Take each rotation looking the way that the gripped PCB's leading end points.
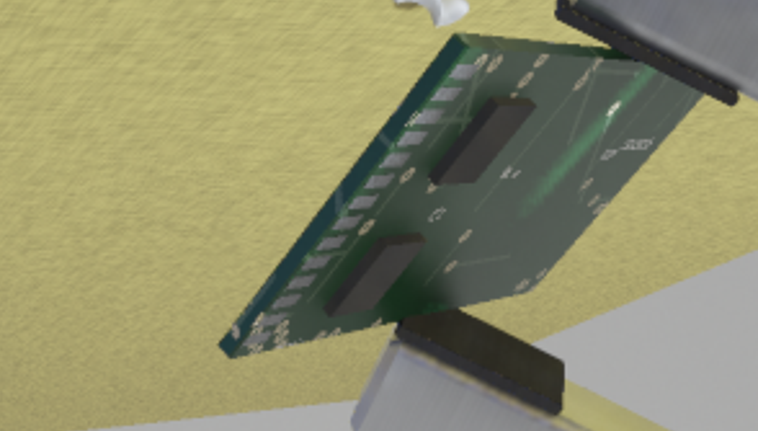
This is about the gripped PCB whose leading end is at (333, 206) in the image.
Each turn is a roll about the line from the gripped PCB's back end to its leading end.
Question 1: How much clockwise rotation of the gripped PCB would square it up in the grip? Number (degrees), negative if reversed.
14
